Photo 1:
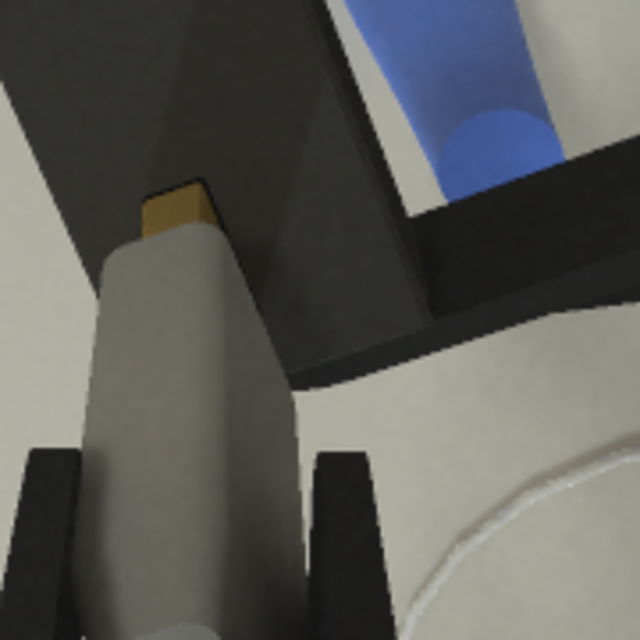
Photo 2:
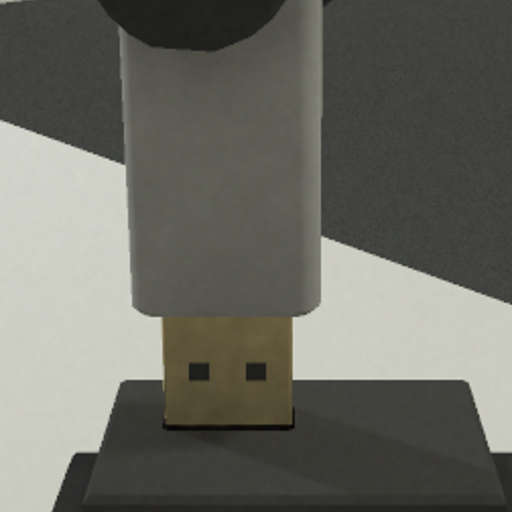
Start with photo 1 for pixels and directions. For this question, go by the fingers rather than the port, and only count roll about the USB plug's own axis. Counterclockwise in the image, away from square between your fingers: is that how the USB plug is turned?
Yes
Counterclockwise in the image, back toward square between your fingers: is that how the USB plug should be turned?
No
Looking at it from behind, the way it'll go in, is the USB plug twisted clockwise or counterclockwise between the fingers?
counterclockwise
